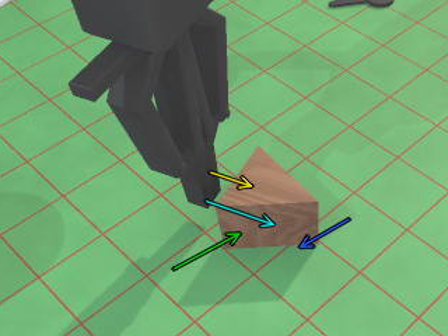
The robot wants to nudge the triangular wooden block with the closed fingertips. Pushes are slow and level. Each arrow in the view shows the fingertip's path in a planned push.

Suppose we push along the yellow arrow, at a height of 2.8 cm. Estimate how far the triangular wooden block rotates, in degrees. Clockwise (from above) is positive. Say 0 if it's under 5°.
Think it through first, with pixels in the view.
The push goes from (210, 172) to (250, 186).
In the view, it goes mostly right.
The center of mass is at (266, 206). Projected to the push's height, it's at (264, 191).
The push's line passes through the center of mass.
Pushing right, through the center of mass, slides it with almost no turn.
Answer: 0
